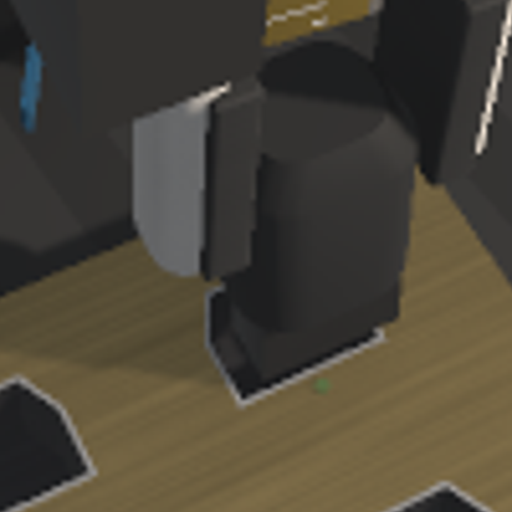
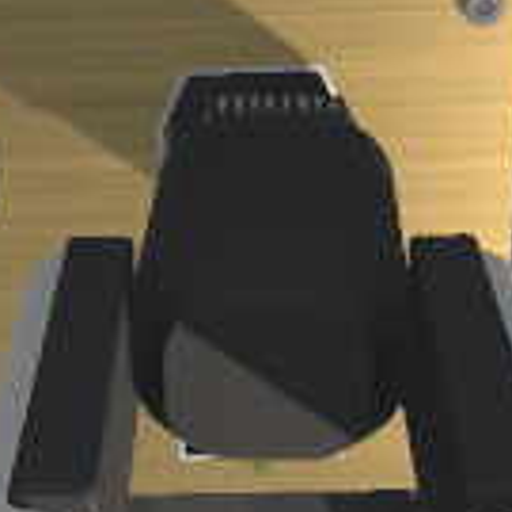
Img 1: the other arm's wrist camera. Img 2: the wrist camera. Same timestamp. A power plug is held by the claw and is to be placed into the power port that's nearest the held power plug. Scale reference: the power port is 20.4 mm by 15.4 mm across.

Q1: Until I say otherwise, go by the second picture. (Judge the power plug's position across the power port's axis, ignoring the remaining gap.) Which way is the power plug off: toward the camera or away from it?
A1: Away from the camera, 1.0 mm.
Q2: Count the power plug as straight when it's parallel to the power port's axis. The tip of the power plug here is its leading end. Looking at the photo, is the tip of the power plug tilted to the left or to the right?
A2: To the right.
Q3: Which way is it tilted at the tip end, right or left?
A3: right
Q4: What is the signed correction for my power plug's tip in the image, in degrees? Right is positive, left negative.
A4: -2°
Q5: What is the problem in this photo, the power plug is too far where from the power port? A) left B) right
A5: B
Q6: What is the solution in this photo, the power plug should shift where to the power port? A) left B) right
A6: A
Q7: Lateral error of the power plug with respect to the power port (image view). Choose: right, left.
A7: Right
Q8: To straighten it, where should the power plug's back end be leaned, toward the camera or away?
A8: It should be leaned away from the camera.
